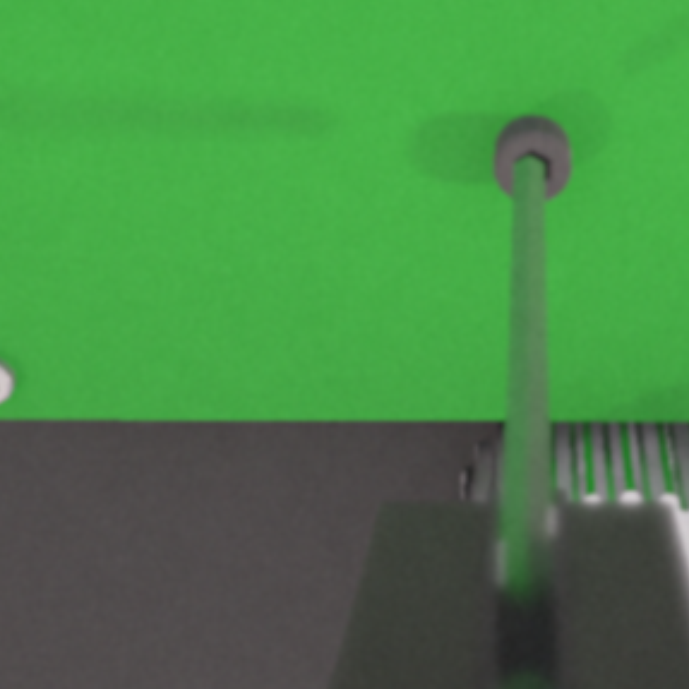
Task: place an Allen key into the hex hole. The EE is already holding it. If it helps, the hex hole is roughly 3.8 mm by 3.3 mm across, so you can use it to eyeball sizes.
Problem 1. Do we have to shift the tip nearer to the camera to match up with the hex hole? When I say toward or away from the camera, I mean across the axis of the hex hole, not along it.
no

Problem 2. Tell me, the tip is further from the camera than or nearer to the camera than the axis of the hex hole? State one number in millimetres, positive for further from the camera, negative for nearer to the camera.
-2
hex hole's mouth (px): (532, 169)
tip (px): (528, 170)
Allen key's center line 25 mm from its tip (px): (528, 308)
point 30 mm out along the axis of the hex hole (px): (533, 331)
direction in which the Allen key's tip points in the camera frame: [0.02, -0.46, 0.89]
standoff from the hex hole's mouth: 6 mm
